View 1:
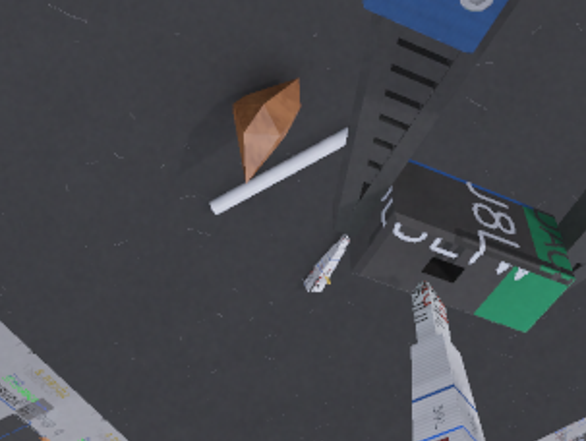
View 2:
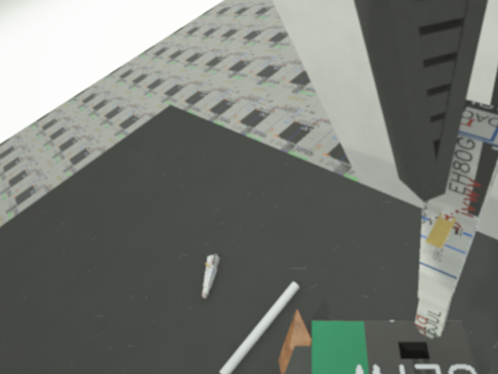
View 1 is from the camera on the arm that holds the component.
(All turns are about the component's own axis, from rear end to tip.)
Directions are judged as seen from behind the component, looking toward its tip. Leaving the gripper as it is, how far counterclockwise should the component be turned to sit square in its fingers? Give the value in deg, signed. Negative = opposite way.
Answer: -31

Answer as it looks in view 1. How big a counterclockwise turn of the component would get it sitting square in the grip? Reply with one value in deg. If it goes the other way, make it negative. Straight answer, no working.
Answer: -31

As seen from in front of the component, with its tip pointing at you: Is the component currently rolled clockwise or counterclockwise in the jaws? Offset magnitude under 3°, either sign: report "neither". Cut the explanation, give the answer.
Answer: clockwise

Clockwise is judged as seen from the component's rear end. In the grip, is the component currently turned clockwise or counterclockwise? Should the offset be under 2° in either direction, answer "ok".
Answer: counterclockwise
